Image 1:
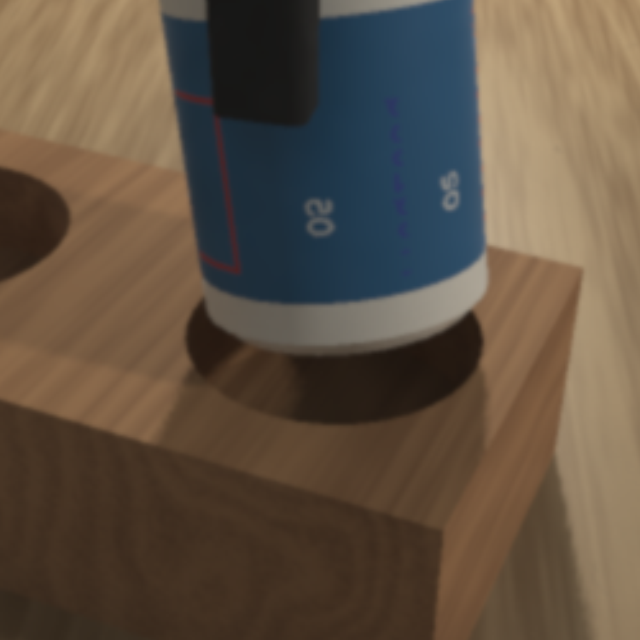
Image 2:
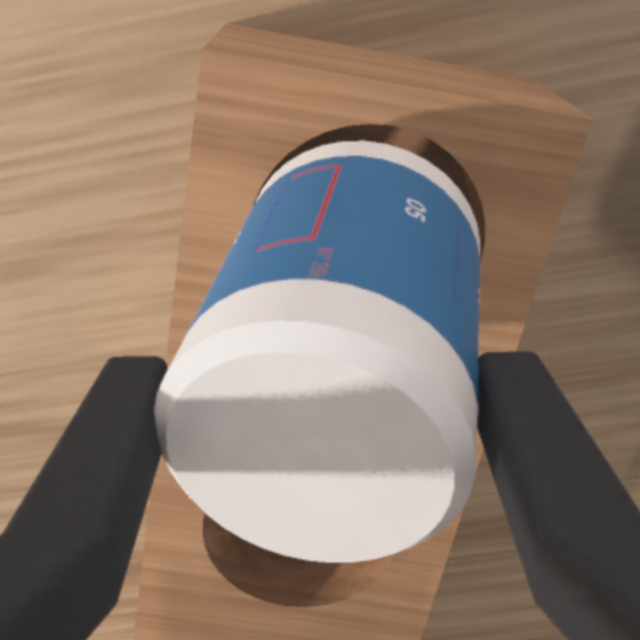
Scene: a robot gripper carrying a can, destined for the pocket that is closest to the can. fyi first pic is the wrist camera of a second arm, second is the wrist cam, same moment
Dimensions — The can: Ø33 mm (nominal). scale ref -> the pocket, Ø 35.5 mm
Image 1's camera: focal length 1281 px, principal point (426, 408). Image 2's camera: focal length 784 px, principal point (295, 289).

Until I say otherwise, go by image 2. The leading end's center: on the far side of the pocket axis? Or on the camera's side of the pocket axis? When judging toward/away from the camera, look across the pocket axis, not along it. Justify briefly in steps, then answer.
Image 2: leading end at (363, 241), pocket at (366, 241)
Image 1: leading end at (349, 305), pocket at (335, 332)
Let g be the gap along the axis, d the offset away from image 2's camera, and s the offset to the right in image 2
s ≈ -0.4 mm
In image 2 it looks -0.1 mm out along the axis: 0.37 g + 0.93 d = -0.1
In image 1 it looks 3.2 mm out along the axis: 0.82 g + 0.03 d - 0.57 s = 3.2
Solving: g = 3.7 mm, d = -1.6 mm
=> Camera's side
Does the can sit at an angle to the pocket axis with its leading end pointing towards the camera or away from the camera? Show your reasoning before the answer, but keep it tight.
Leading end at (363, 241)
30 mm back along its center line: (329, 374)
If it were straight, that would be at (379, 341)
The difference has a component of 29.8 px away from the camera
At about 7.78 px/mm, that's 29.8 / 7.78 = 3.8 mm
Its tail end leans asin(3.8 / 30) = 7° that way, so its leading end points towards the camera
=> Towards
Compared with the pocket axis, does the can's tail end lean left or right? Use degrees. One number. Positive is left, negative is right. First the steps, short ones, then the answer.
Leading end at (363, 241)
30 mm back along its center line: (329, 374)
If it were straight, that would be at (379, 341)
The difference has a component of 55.0 px left
At about 8.94 px/mm, that's 55.0 / 8.94 = 6.2 mm
Its tail end leans asin(6.2 / 30) = 12° that way, so its leading end points right
=> +12
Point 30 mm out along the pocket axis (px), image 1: (340, 96)
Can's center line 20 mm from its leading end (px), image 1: (331, 138)
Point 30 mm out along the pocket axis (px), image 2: (381, 336)
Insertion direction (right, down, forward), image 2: [0.02, -0.42, 0.91]
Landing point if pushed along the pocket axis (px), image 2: (362, 233)
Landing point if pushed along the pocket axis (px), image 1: (348, 331)
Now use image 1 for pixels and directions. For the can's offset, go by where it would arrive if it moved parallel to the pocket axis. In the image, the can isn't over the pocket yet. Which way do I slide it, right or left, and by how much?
Left, 1.5 mm
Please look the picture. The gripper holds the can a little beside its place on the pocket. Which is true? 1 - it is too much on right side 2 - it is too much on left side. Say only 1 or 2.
1
